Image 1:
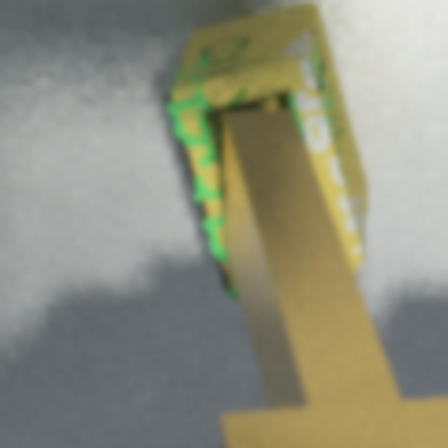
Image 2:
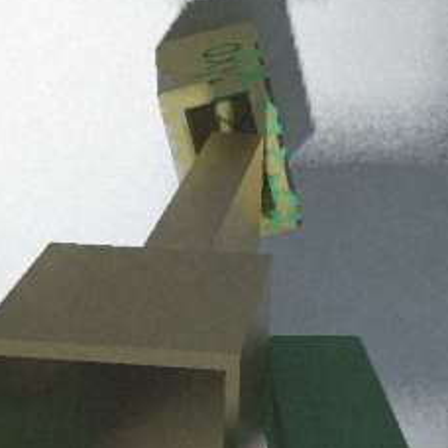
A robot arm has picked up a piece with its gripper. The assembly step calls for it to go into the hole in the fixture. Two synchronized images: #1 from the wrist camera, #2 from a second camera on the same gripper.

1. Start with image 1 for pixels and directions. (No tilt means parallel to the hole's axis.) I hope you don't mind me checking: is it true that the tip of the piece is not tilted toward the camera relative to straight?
No
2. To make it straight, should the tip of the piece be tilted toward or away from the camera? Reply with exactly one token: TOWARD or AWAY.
AWAY
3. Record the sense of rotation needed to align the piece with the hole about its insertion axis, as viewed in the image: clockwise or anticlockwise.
anticlockwise
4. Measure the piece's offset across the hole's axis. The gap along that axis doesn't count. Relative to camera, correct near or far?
Far
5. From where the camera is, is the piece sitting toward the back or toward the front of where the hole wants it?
front
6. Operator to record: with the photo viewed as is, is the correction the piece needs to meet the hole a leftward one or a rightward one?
Rightward
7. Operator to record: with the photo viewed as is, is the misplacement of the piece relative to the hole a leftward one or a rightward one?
Leftward
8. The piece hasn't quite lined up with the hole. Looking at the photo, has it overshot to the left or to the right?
It has overshot to the left.
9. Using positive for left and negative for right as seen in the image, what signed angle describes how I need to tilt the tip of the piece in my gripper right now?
-11°
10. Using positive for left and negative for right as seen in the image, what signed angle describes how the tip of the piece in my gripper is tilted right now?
11°
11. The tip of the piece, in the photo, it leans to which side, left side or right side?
left
